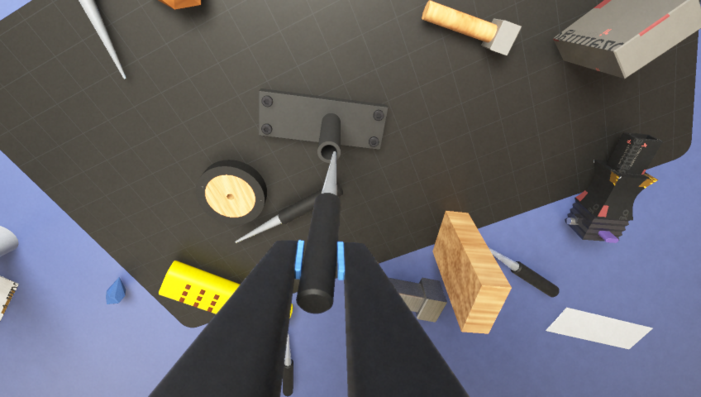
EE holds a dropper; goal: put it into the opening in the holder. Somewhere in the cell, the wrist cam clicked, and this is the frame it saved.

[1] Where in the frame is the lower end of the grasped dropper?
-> (334,152)
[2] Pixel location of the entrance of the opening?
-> (329,152)
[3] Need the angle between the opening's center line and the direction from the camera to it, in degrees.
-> 23 degrees
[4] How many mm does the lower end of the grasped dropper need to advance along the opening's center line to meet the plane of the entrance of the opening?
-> 0 mm
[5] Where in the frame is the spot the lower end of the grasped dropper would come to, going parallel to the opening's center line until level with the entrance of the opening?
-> (334,152)
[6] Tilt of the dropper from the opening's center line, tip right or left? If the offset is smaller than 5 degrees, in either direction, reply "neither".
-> neither
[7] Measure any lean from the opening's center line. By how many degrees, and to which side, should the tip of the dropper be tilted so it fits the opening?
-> 3° to the left
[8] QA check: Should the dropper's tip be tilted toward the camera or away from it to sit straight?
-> The tip should be tilted 5° away from the camera.
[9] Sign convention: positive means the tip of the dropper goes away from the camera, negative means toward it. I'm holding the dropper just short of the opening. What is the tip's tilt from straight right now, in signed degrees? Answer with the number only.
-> -5
